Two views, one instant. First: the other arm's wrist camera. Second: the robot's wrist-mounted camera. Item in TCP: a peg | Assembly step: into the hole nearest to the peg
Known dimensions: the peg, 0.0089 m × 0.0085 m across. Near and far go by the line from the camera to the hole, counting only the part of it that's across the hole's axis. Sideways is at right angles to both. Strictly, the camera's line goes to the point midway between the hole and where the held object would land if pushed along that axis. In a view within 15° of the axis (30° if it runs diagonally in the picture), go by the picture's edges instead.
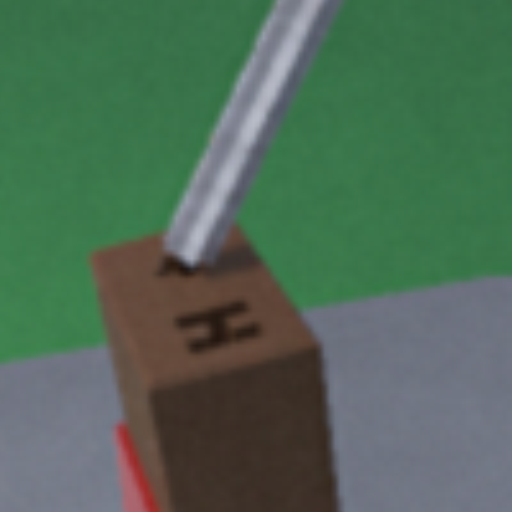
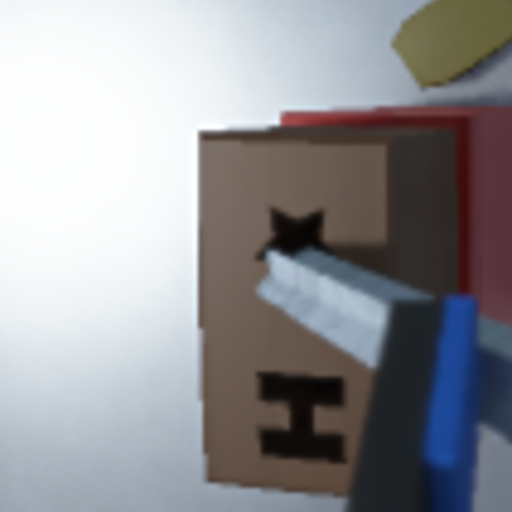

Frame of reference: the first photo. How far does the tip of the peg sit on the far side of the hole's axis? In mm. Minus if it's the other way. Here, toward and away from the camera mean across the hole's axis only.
-3.6
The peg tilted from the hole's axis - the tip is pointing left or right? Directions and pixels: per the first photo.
Left
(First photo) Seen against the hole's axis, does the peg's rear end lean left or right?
Right
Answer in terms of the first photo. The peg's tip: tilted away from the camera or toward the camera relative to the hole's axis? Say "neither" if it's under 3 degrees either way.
Toward
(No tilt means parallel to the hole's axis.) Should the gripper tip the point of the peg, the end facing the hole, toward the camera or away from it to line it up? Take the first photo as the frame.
Away from it
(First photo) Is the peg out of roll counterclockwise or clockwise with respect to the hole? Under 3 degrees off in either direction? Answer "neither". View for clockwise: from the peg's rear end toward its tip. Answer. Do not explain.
neither
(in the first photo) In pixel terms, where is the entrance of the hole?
(182, 263)
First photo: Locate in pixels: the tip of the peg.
(185, 253)
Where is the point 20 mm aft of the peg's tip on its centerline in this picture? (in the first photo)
(239, 143)
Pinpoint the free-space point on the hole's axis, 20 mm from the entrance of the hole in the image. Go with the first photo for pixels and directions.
(163, 155)
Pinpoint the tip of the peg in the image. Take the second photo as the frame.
(289, 278)
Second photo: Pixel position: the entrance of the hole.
(297, 246)
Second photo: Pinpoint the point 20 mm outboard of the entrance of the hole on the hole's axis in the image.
(239, 266)
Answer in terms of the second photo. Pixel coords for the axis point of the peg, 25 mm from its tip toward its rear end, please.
(354, 312)
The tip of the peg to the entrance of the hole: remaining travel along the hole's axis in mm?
3.7 mm
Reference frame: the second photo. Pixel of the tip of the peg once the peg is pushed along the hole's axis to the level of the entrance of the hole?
(299, 274)
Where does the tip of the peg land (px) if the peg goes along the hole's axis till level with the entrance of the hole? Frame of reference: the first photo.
(189, 272)
